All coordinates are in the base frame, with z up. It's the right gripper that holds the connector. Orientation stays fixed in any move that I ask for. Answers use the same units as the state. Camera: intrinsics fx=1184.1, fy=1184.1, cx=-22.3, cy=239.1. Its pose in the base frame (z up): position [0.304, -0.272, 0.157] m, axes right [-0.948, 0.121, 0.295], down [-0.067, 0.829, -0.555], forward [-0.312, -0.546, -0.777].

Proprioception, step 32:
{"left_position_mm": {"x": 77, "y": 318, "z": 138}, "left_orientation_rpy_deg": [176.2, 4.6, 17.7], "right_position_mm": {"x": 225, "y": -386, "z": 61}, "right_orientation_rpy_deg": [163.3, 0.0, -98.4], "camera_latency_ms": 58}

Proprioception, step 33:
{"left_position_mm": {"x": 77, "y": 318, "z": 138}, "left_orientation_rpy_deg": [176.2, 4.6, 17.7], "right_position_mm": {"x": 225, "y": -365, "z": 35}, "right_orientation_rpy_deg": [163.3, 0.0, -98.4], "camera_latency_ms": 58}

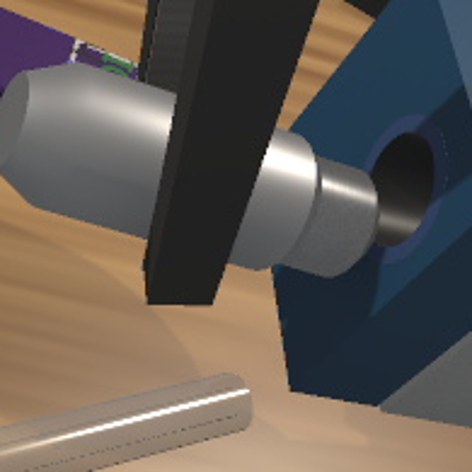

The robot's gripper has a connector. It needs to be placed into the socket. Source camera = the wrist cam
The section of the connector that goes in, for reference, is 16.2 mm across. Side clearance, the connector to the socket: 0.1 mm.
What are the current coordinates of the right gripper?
{"x": 225, "y": -365, "z": 35}
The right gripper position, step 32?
{"x": 225, "y": -386, "z": 61}
